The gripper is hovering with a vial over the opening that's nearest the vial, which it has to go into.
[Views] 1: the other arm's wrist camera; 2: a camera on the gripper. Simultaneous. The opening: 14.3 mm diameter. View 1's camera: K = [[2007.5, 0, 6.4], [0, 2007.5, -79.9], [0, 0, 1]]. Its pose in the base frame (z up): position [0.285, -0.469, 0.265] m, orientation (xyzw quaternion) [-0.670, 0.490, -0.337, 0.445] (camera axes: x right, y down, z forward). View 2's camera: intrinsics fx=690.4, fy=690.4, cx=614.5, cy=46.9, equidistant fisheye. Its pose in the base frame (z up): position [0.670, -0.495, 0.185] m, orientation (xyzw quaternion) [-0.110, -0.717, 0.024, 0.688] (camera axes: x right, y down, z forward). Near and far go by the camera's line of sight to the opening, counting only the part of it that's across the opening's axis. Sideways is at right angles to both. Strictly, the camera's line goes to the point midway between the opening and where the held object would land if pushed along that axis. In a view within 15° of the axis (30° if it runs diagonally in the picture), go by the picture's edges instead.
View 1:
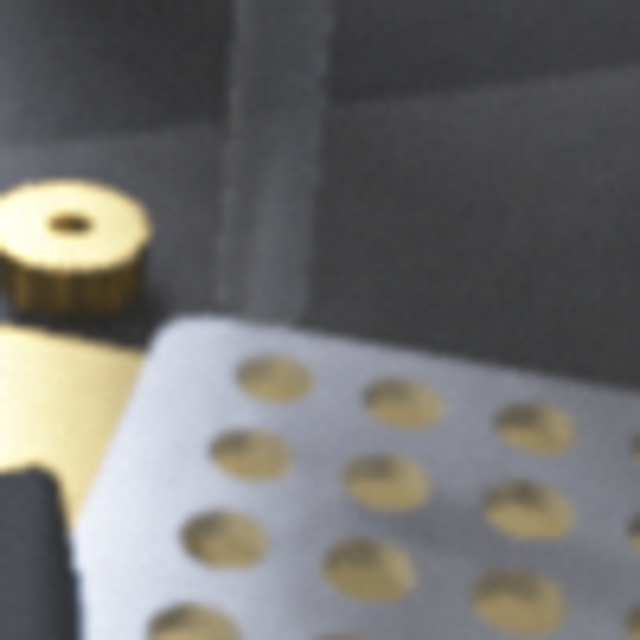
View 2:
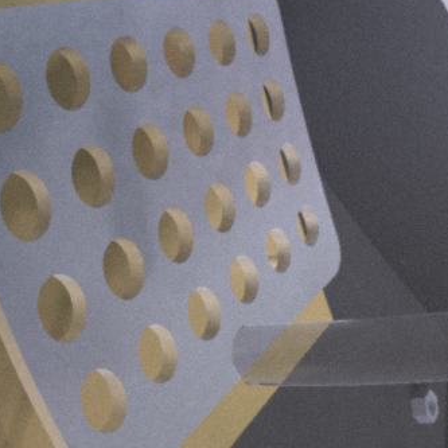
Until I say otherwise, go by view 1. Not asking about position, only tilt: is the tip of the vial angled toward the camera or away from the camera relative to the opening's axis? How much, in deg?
0 deg
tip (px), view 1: [261, 308]
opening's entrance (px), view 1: [250, 454]
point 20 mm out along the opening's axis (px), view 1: [257, 351]
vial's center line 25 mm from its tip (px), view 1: [271, 170]
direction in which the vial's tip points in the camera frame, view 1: [-0.02, 0.93, 0.38]
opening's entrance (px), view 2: [158, 354]
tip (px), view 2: [247, 355]
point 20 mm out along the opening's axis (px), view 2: [220, 355]
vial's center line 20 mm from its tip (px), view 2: [323, 353]
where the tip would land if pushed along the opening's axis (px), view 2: [158, 353]
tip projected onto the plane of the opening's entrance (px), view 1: [250, 454]

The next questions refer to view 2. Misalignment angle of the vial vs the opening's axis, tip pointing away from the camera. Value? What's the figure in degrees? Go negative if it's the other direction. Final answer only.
0
